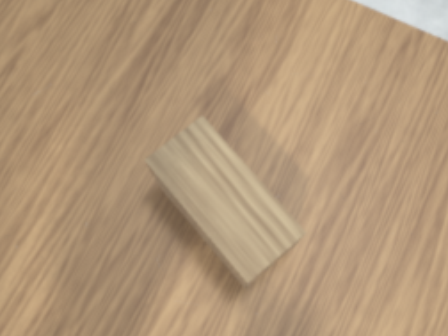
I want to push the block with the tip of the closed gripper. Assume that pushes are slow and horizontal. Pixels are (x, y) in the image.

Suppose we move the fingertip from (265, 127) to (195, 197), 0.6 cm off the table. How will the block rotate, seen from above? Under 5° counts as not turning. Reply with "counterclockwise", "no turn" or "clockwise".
counterclockwise
